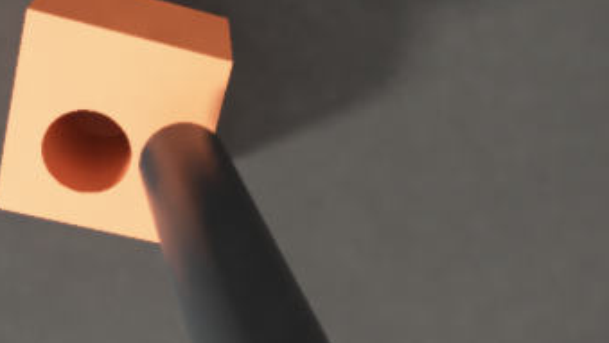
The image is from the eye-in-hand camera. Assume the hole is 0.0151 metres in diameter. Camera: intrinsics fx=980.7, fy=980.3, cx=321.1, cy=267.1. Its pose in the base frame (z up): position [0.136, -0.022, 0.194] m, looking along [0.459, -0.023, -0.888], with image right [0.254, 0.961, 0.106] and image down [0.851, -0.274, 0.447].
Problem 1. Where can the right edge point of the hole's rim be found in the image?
(131, 161)

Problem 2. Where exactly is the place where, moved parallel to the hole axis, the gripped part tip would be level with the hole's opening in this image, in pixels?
(184, 149)

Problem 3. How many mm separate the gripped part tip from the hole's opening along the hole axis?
7 mm

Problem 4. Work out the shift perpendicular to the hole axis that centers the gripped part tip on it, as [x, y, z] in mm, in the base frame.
[-4.3, -15.9, 0.0]

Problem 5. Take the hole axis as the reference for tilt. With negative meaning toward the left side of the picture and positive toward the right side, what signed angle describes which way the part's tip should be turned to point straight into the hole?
+9°

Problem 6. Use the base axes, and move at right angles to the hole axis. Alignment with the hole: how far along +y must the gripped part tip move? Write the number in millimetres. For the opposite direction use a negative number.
-16

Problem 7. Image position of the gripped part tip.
(183, 164)

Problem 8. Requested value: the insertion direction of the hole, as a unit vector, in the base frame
[0.00, 0.00, -1.00]

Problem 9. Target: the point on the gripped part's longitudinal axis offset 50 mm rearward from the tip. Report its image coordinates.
(244, 311)

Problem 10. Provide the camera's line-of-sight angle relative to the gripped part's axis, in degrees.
22°

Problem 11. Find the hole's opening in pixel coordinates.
(86, 152)

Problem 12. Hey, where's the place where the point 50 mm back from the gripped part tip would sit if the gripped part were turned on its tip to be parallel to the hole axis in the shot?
(175, 312)

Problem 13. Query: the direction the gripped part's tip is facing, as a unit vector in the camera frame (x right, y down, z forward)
[-0.27, -0.45, 0.85]
